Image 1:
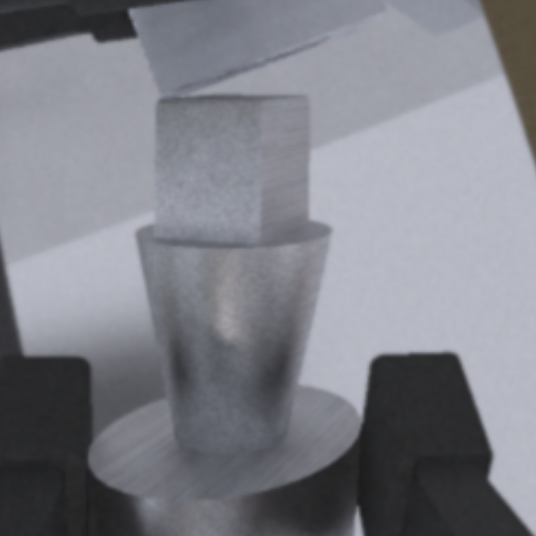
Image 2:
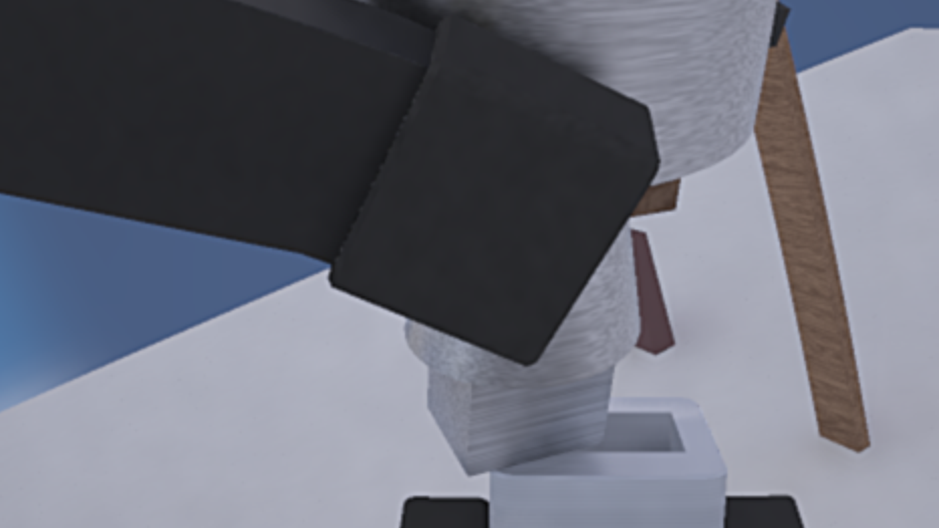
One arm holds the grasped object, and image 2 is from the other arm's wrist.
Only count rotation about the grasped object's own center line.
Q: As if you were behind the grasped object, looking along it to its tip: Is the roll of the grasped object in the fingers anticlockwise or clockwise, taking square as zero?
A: anticlockwise
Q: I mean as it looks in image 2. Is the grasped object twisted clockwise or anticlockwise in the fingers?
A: anticlockwise
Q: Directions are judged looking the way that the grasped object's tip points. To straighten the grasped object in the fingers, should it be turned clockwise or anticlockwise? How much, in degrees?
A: 25° clockwise
